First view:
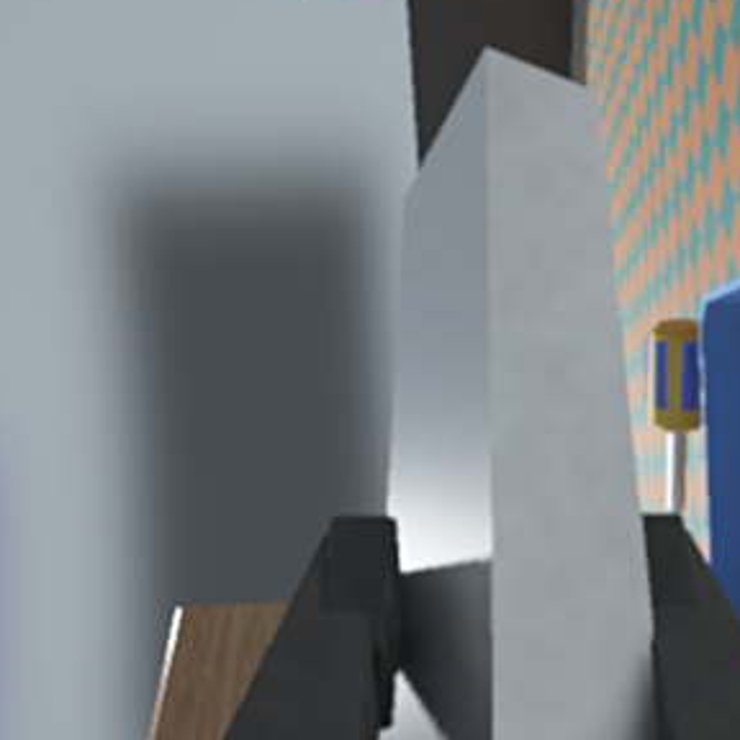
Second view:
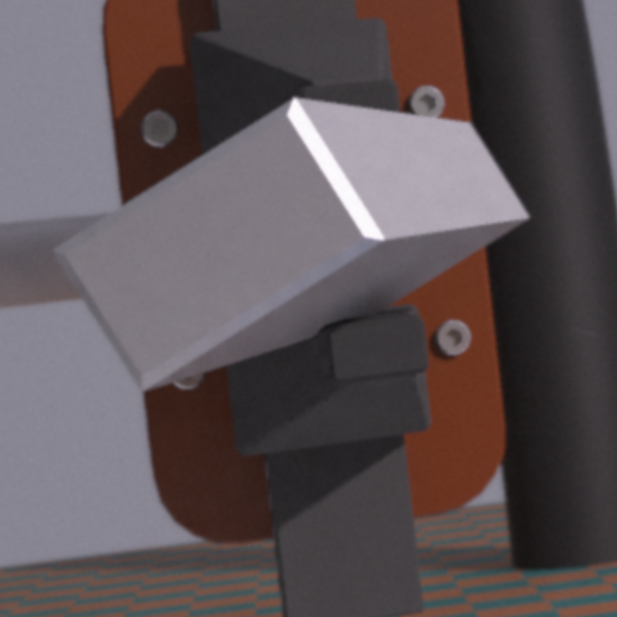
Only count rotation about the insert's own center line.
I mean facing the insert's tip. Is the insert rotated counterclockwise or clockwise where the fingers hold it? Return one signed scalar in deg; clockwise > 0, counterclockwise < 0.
-26

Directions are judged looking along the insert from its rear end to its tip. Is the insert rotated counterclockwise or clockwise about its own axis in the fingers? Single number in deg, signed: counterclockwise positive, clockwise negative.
-26
